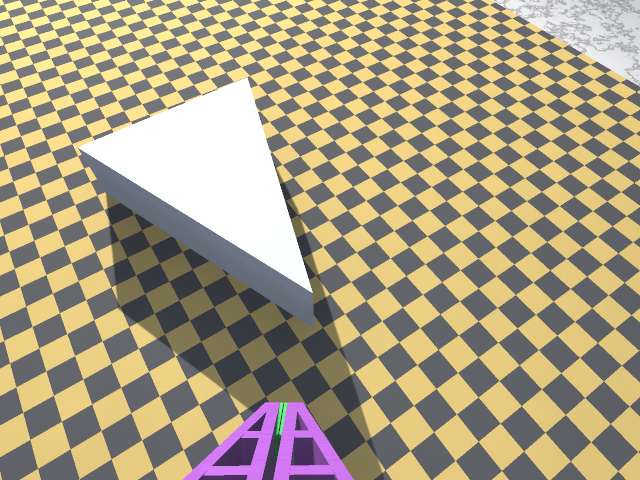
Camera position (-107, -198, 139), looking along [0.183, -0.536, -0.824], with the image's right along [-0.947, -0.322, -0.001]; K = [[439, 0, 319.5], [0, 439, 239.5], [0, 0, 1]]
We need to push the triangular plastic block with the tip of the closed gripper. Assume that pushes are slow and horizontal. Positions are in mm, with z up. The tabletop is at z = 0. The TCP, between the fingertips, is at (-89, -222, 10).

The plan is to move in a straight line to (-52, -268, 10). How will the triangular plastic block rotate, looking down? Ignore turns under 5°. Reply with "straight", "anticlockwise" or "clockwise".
anticlockwise

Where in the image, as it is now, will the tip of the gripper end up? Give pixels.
(235, 251)
